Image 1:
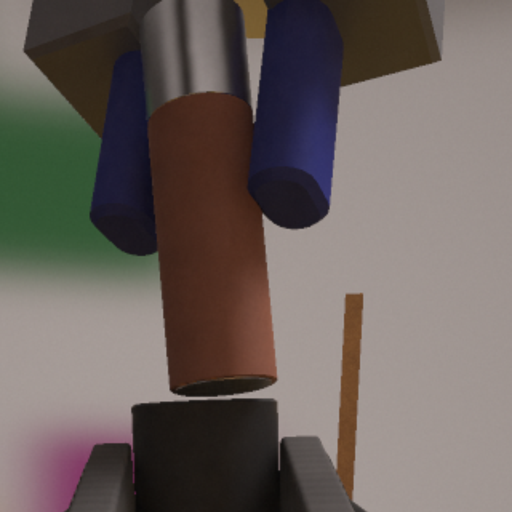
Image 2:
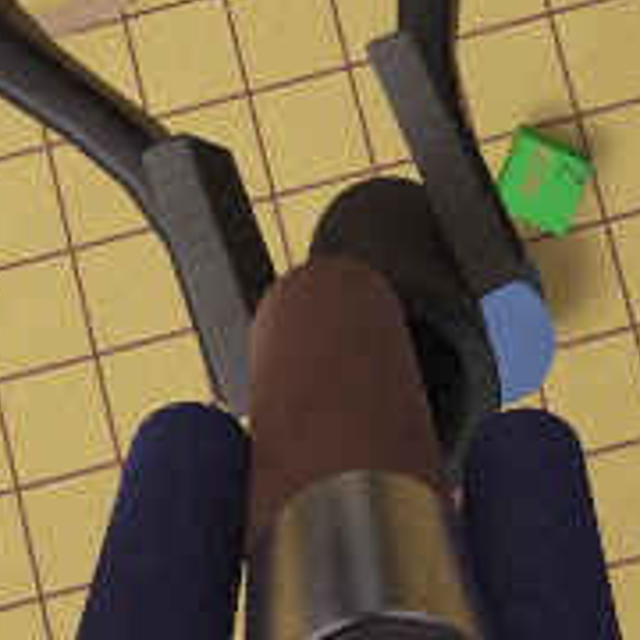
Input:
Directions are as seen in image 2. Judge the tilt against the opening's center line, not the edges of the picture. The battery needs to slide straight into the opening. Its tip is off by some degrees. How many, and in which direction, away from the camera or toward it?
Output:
5 degrees, toward the camera.
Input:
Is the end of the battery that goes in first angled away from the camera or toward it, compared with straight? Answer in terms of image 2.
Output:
toward
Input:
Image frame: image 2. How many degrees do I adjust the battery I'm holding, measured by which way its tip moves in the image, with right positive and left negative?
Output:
6°
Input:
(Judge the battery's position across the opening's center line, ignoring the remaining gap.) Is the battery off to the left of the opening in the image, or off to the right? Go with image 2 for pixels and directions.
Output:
It's off to the left.
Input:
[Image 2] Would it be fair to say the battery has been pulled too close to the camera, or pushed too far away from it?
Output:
pulled
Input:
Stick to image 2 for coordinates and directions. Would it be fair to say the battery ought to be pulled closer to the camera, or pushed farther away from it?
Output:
pushed
